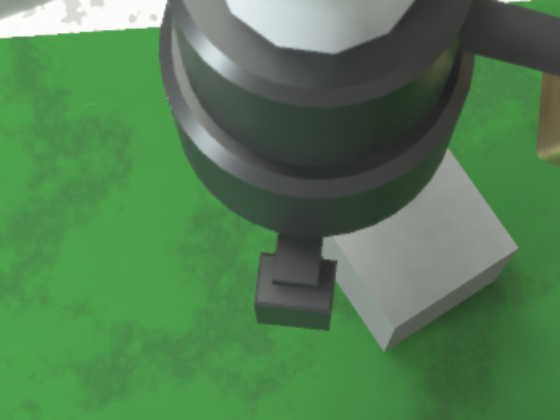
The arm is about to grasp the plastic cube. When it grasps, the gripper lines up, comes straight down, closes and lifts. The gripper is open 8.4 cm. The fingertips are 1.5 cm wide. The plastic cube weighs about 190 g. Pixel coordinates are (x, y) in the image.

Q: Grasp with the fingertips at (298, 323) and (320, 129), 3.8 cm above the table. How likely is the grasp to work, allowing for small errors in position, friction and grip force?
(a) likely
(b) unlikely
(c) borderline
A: b
